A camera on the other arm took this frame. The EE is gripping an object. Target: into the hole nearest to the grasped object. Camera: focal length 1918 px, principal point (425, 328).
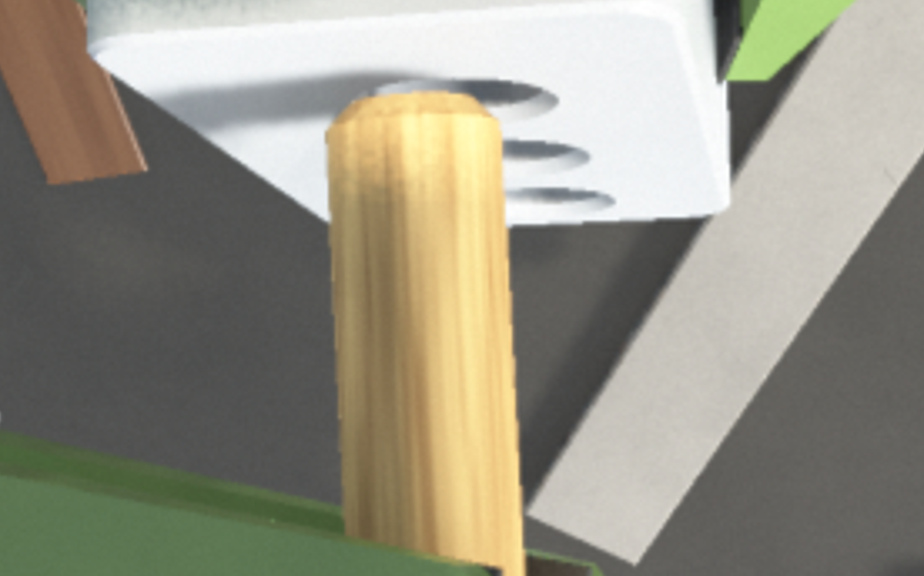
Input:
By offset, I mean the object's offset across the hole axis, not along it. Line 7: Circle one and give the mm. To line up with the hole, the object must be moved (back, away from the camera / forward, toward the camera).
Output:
Back, away from the camera, 5.0 mm
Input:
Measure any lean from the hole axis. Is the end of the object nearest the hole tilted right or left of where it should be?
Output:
left
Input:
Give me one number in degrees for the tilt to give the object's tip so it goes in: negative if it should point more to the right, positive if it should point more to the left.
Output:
-2°
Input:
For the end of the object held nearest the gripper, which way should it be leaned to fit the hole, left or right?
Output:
left
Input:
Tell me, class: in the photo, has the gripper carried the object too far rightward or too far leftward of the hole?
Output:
It has carried it too far leftward.
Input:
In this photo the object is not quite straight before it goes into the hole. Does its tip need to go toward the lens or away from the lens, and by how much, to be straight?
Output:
Away from the lens, 5°
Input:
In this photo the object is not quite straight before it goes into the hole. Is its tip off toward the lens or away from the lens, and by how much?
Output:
Toward the lens, 5°
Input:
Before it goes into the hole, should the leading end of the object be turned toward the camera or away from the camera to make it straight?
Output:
away
